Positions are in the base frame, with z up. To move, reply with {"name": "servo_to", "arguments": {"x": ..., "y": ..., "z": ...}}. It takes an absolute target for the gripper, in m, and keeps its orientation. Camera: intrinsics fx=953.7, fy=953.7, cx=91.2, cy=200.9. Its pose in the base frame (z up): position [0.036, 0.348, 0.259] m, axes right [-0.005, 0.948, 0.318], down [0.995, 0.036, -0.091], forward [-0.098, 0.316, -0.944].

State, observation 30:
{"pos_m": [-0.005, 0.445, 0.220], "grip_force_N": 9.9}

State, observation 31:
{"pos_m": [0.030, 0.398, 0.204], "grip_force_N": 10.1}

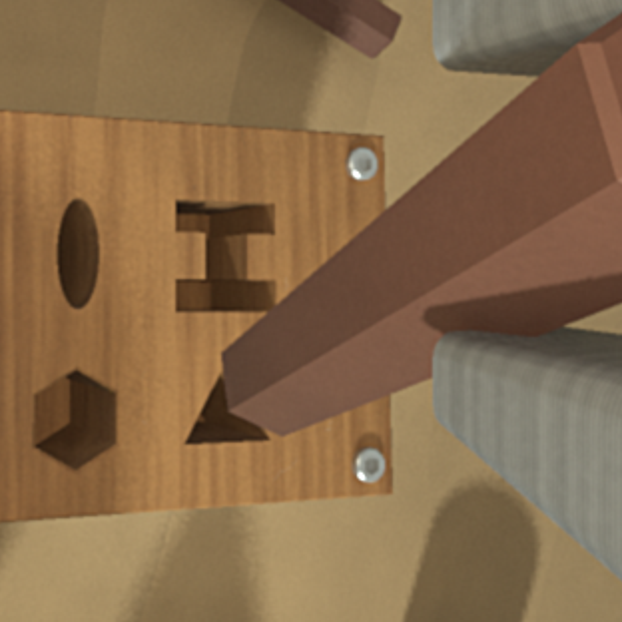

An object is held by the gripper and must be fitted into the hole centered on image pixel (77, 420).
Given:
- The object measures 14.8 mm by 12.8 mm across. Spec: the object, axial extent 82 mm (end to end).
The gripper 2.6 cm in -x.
{"name": "servo_to", "arguments": {"x": 0.004, "y": 0.398, "z": 0.204}}
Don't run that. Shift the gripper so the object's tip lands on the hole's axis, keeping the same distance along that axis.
{"name": "servo_to", "arguments": {"x": 0.038, "y": 0.382, "z": 0.204}}
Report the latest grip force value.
10.1 N
